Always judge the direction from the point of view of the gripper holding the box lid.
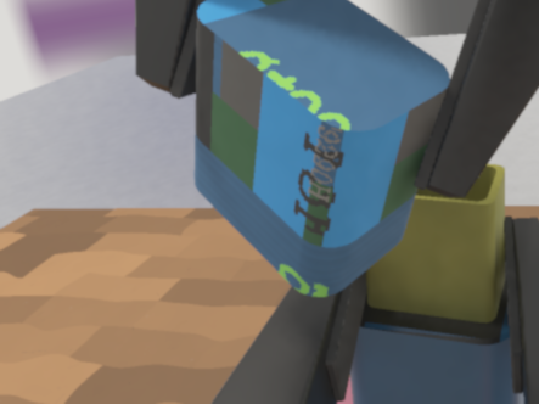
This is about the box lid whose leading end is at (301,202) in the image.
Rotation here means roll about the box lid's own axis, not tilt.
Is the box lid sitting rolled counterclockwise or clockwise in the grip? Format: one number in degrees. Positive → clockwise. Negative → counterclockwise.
23
